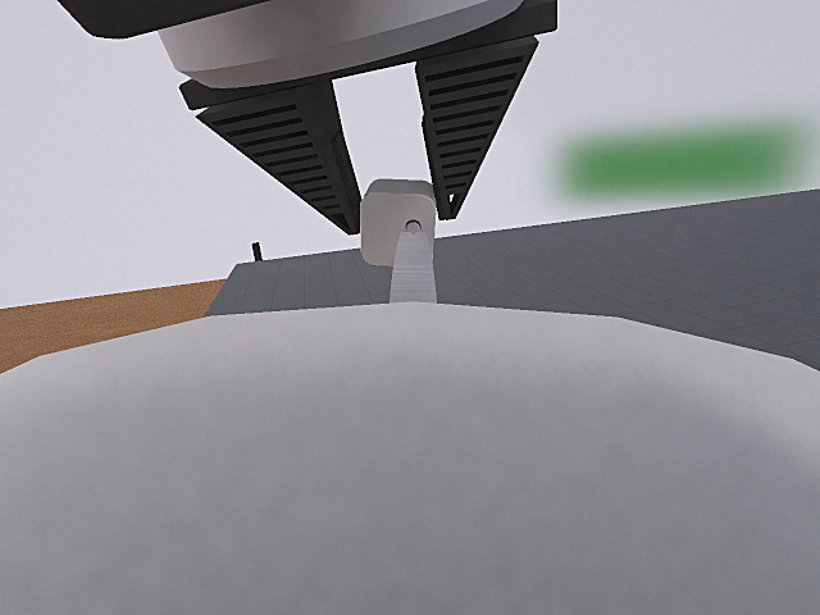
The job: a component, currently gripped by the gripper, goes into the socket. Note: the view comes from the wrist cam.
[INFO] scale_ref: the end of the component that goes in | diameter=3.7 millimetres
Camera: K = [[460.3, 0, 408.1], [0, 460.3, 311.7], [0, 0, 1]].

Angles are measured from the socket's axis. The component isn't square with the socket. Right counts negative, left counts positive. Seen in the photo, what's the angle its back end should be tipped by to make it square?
3°
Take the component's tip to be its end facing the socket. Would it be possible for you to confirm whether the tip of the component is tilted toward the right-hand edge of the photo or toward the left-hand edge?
It is tilted toward the left-hand edge.
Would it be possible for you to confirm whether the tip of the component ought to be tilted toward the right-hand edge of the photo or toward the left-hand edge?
It ought to be tilted toward the right-hand edge.
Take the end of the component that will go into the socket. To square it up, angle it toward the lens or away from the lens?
Away from the lens
